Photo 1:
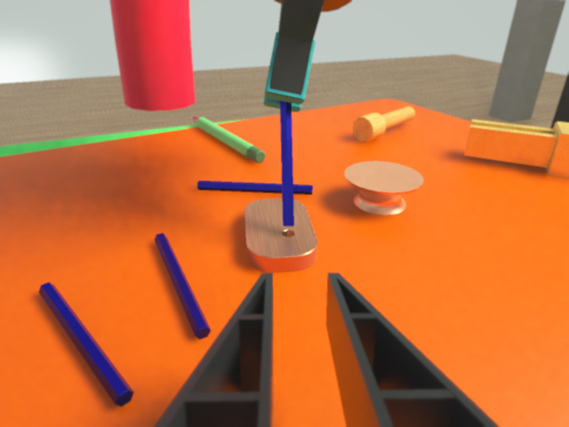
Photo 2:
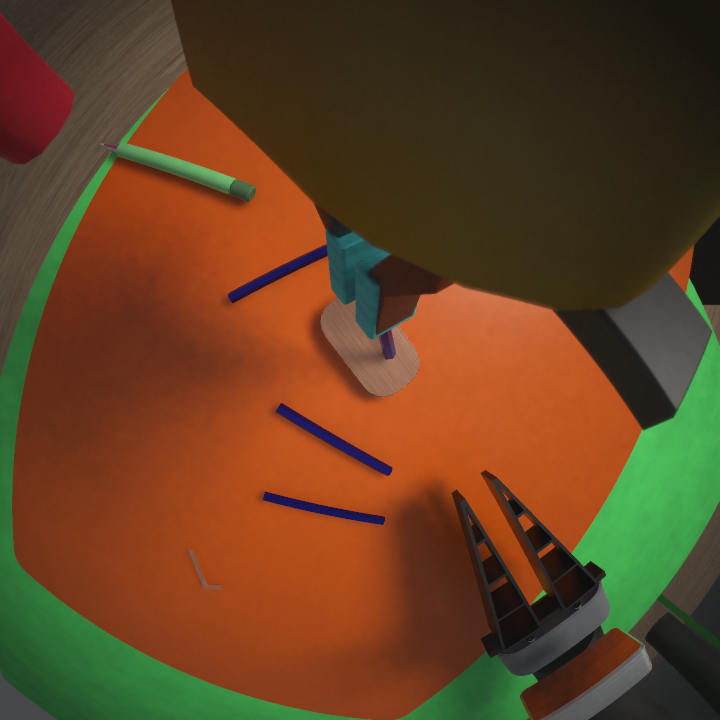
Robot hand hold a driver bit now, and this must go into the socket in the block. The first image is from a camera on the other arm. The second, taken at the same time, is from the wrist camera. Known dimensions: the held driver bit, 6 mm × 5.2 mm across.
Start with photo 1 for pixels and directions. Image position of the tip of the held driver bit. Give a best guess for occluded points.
[288, 226]
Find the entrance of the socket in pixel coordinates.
[288, 233]
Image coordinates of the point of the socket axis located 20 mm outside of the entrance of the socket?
[288, 195]
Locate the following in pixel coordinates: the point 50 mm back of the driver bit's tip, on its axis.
[285, 119]
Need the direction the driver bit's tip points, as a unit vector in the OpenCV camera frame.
[0.02, 1.00, 0.00]
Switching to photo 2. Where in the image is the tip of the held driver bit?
[389, 354]
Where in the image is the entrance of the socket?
[388, 353]
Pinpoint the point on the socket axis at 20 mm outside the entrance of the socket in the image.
[397, 356]
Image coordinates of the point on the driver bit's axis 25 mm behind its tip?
[385, 334]
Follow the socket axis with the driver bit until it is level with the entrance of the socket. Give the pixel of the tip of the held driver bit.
[388, 353]
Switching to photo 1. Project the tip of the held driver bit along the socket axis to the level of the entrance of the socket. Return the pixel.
[288, 233]
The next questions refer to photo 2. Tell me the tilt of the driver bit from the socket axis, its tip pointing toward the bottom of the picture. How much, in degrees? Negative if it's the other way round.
23
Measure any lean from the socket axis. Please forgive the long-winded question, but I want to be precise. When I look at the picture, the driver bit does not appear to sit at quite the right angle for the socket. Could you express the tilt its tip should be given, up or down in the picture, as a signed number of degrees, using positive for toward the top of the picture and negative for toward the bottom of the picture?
+23°
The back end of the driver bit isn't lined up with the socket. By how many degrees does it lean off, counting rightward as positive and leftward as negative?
-15°
